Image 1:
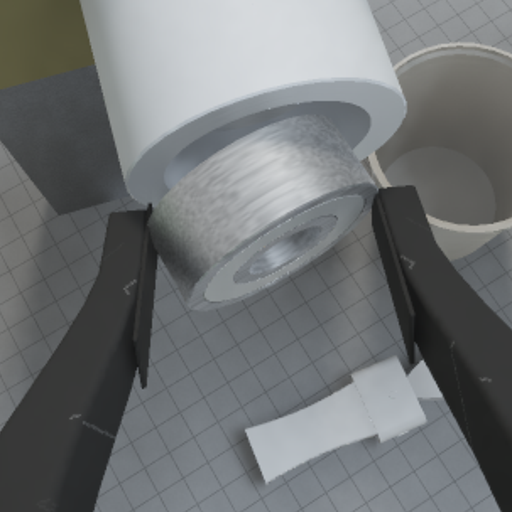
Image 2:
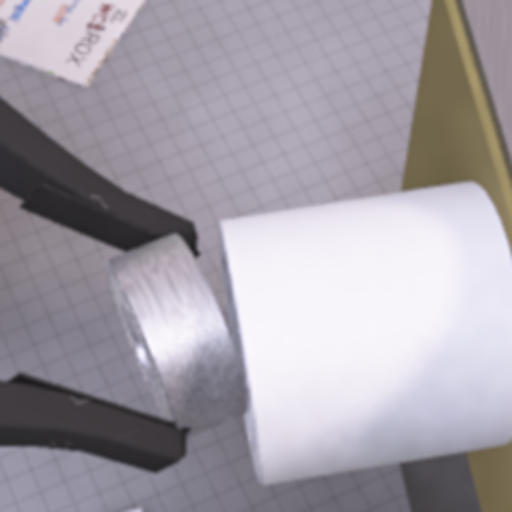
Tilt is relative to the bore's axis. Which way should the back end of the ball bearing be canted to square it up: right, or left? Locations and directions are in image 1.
It should be canted left.
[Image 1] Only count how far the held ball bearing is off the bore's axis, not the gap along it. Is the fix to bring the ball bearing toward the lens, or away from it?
Away from the lens, 3.2 mm.
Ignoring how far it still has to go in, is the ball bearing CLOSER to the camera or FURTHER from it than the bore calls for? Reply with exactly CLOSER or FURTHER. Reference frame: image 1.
CLOSER
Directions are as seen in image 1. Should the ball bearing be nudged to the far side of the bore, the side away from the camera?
Yes
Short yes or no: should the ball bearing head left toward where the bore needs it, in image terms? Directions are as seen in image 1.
No
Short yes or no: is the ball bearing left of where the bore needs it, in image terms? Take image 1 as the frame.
Yes
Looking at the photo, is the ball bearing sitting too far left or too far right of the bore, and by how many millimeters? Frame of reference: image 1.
Too far left, 5.7 mm
